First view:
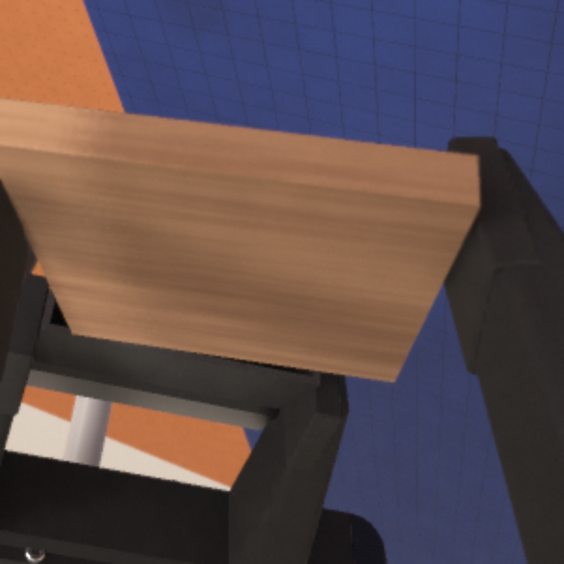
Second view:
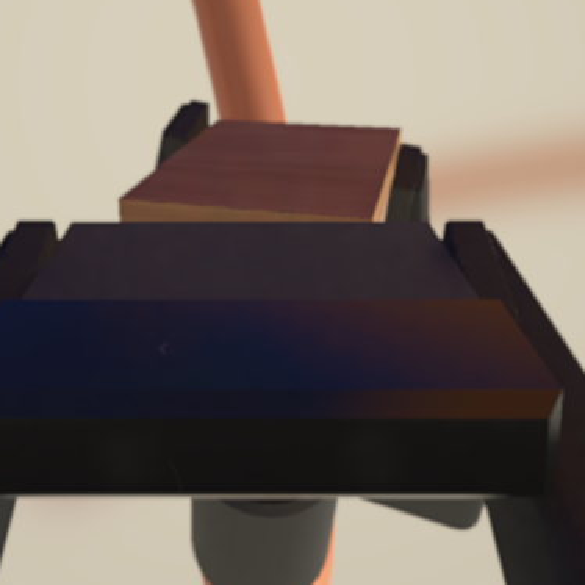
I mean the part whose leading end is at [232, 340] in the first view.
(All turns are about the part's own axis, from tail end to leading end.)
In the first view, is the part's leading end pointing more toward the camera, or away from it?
away
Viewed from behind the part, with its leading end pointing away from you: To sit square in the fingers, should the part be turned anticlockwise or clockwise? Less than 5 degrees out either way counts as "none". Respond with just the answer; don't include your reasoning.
anticlockwise
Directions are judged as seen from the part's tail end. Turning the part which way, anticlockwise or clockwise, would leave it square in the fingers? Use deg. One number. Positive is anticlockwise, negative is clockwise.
9
